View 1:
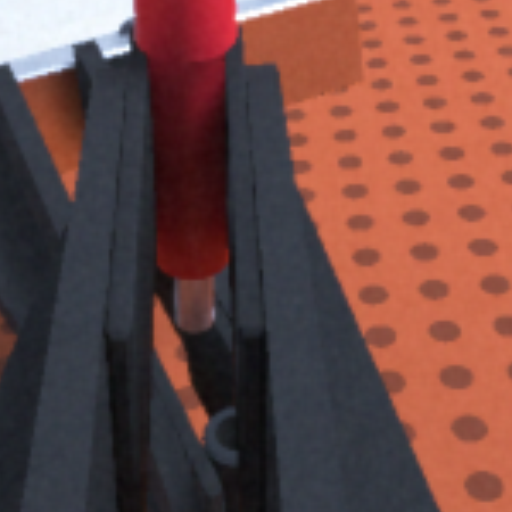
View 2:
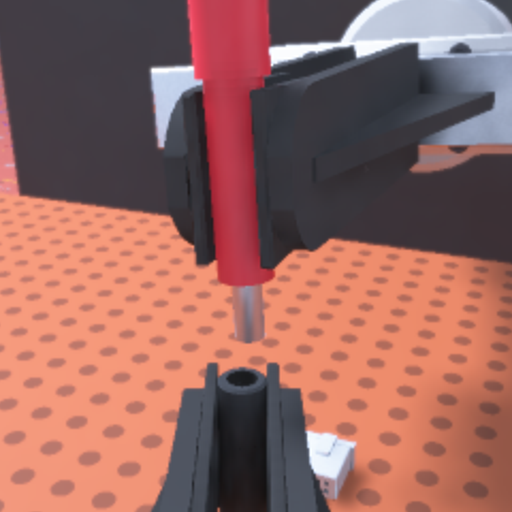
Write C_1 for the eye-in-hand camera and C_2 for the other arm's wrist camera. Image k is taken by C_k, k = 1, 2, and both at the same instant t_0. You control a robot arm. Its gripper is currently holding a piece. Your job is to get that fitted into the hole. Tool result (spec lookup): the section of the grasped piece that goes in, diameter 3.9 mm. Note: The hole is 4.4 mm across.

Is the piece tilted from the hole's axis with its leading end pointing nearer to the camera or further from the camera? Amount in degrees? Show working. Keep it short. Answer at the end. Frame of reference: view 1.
If it were straight, the piece would be seen about 49° from end-on
It's seen about 46° from end-on
Its rear end leans 49 - 46 = 3° nearer to the camera, so its leading end points further from the camera
Final answer: 3° further
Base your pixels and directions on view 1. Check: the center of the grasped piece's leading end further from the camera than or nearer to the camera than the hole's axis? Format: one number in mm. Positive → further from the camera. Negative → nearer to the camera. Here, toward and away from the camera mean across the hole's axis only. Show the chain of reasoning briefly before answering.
View 1: leading end at (194, 318), hole at (237, 432)
View 2: leading end at (250, 337), hole at (242, 378)
Let g be the gap along the axis, d the offset away from view 1's camera, and s the offset to the right in view 1
s ≈ -2.7 mm
In view 1 it looks 10.5 mm out along the axis: 0.69 g + 0.72 d + 0.01 s = 10.5
In view 2 it looks 5.1 mm out along the axis: 0.86 g - 0.49 d + 0.15 s = 5.1
Solving: g = 9.5 mm, d = 5.5 mm
Final answer: 5.5
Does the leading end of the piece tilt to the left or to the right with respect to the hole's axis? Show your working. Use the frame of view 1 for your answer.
Leading end at (194, 318)
30 mm back along its center line: (186, 59)
If it were straight, that would be at (159, 51)
The difference has a component of 26.5 px to the right
At about 11.19 px/mm, that's 26.5 / 11.19 = 2.4 mm
Its rear end leans asin(2.4 / 30) = 5° that way, so its leading end points to the left
Final answer: left
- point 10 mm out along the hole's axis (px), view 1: (227, 350)
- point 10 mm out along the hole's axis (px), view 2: (241, 313)
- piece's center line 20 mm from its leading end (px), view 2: (239, 183)
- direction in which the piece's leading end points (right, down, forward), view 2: [0.06, 0.96, 0.27]
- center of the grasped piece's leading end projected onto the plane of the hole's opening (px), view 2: (250, 401)
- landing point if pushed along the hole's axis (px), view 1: (204, 393)
